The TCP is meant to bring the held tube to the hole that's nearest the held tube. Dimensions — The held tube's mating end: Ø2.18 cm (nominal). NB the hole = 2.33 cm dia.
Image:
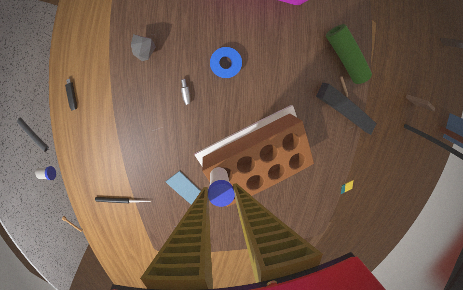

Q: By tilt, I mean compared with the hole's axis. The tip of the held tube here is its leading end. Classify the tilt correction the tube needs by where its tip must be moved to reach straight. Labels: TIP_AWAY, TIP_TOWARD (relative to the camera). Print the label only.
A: TIP_TOWARD

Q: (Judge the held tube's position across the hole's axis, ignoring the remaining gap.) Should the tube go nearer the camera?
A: No

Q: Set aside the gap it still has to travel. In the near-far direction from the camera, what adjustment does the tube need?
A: Move it farther from the camera.

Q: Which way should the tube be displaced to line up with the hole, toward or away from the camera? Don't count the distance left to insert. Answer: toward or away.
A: away

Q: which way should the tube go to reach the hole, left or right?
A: right
